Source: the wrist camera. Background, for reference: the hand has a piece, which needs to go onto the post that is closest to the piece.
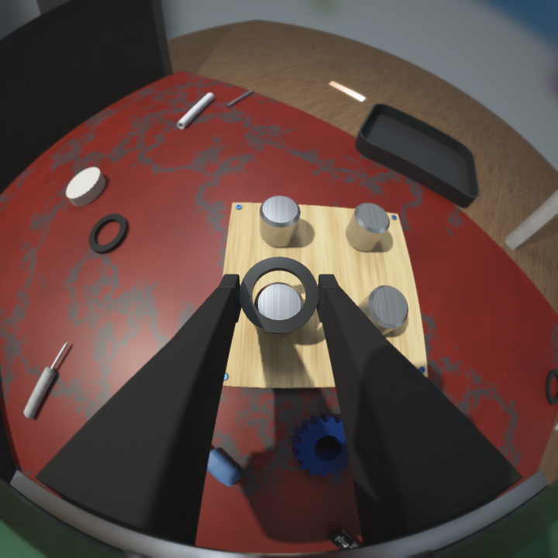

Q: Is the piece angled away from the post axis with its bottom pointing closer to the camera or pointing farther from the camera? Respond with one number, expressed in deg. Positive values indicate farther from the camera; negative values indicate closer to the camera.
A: 5
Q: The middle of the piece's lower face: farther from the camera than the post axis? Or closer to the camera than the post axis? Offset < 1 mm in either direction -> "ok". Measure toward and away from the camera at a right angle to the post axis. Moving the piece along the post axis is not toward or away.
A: farther
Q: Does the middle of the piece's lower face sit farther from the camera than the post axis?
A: yes
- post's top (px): (279, 303)
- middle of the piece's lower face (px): (279, 295)
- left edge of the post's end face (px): (258, 300)
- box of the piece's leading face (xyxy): [240, 260, 317, 333]
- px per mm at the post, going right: 2.0
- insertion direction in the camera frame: [-0.05, 0.41, 0.91]
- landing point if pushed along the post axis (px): (278, 298)
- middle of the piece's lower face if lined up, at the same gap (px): (279, 301)
